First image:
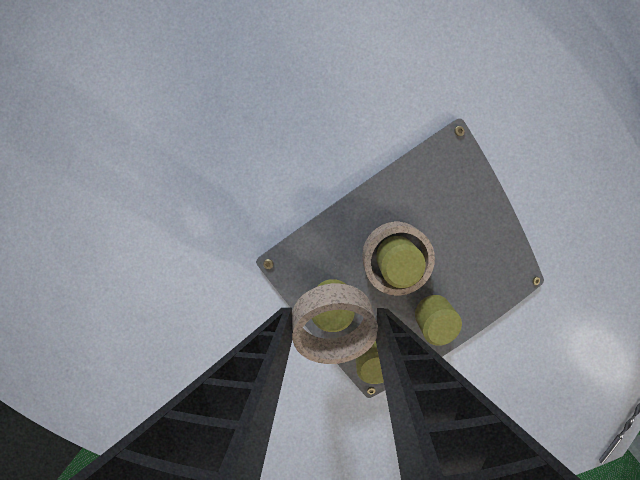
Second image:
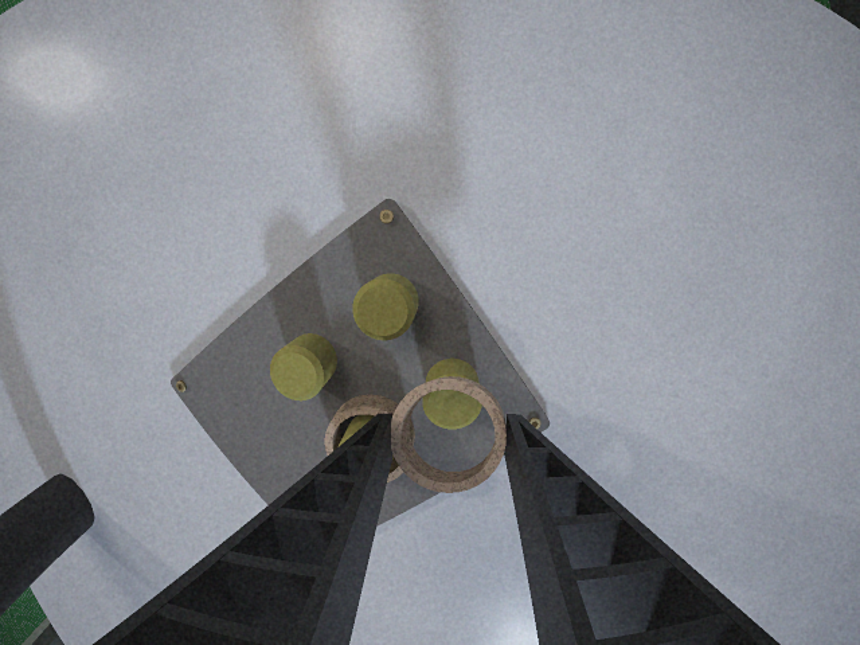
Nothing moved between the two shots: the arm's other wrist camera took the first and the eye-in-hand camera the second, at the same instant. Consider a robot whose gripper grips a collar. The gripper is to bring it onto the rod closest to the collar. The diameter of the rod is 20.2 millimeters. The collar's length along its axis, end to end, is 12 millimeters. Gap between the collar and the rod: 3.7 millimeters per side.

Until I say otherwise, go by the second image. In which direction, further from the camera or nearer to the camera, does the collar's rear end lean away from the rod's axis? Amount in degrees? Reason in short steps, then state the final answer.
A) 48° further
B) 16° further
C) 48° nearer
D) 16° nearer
Leading end at (452, 429)
10 mm back along its center line: (448, 435)
If it were straight, that would be at (452, 444)
The difference has a component of 8.1 px nearer to the camera
At about 3.02 px/mm, that's 8.1 / 3.02 = 2.7 mm
Its rear end leans asin(2.7 / 10) = 16° that way, so its leading end points further from the camera
So: D

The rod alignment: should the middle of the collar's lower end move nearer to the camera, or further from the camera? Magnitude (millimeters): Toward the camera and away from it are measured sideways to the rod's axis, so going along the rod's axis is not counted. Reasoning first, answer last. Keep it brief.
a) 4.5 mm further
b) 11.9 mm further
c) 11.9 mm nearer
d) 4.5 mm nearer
The second image: leading end at (452, 429), rod at (452, 404)
The first image: leading end at (332, 315), rod at (332, 314)
Let g be the gap along the axis, d the offset away from the second image's camera, and s the offset to the right in the second image
s ≈ 0.0 mm
In the second image it looks 7.9 mm out along the axis: 0.38 g + 0.92 d = 7.9
In the first image it looks 0.3 mm out along the axis: 0.43 g - 0.9 d + 0.03 s = 0.3
Solving: g = 10.0 mm, d = 4.5 mm
So: d

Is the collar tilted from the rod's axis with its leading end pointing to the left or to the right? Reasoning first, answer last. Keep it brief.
Leading end at (452, 429)
10 mm back along its center line: (448, 435)
If it were straight, that would be at (452, 444)
The difference has a component of 4.2 px to the left
At about 3.44 px/mm, that's 4.2 / 3.44 = 1.2 mm
Its rear end leans asin(1.2 / 10) = 7° that way, so its leading end points to the right
So: right
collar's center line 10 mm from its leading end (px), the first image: (335, 332)
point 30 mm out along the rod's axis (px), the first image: (331, 349)
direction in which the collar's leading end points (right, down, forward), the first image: [-0.08, -0.47, 0.88]
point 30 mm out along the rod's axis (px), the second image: (452, 447)
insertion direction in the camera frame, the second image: [0.05, -0.20, 0.98]
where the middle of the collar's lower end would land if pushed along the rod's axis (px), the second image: (452, 416)
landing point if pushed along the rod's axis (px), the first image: (332, 305)

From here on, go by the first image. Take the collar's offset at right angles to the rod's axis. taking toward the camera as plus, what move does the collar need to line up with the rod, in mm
-4.5 mm

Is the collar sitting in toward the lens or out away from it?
in
